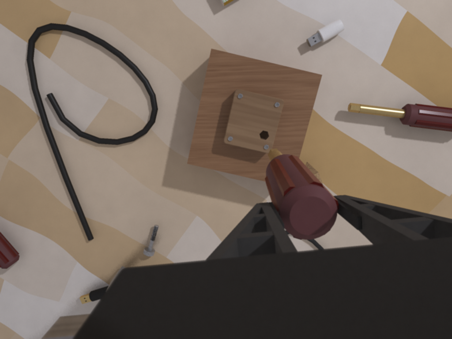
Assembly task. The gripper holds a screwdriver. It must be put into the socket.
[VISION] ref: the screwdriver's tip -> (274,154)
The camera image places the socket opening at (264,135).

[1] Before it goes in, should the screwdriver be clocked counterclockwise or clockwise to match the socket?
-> clockwise
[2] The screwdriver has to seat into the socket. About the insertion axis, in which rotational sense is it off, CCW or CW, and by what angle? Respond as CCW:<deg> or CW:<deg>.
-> CCW:19
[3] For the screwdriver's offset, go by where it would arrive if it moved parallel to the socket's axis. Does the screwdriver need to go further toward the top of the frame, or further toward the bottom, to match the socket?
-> Further toward the top
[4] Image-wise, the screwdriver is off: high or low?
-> Low
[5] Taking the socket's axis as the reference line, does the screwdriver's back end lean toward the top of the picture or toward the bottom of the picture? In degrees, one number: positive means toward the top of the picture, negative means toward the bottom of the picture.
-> -1
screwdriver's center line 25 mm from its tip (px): (278,161)
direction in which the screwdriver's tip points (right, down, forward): [0.03, -0.22, 0.97]
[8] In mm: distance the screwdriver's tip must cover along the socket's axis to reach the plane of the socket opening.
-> Unclear from nearly end-on: roughly 65 to 98 mm. A side view would help.
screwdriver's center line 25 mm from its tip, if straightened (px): (278,160)
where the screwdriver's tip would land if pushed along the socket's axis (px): (264,139)
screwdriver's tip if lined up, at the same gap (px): (273,147)
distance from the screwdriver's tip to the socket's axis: 4.2 mm
